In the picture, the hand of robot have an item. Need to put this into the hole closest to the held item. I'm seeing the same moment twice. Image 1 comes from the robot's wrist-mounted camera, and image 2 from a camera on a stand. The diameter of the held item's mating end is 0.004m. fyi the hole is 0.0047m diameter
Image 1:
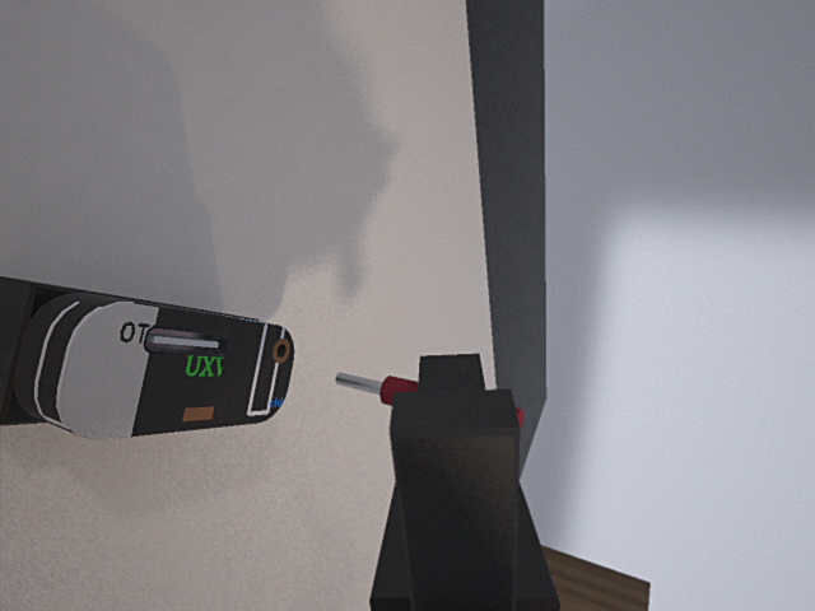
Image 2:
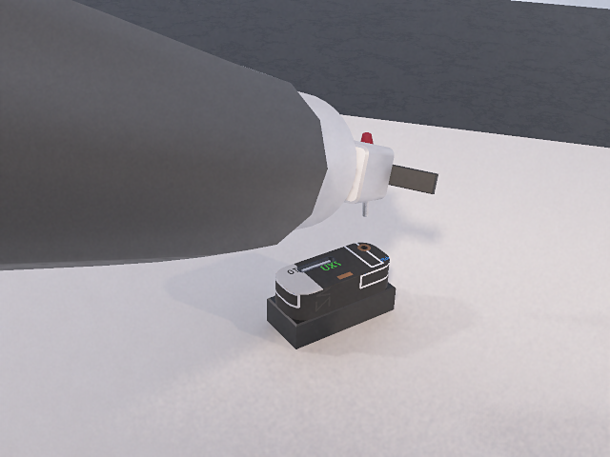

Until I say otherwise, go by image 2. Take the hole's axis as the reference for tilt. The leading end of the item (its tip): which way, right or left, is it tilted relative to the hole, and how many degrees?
Right, 3°
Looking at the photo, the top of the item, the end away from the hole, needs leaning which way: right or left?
right
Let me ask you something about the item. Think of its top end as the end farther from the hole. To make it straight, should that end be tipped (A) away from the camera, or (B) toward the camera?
A
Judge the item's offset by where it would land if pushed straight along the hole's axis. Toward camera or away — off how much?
6 mm toward the camera.
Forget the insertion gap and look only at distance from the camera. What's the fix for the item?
Move it away from the camera.
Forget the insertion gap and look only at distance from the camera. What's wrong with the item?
Too close to the camera.
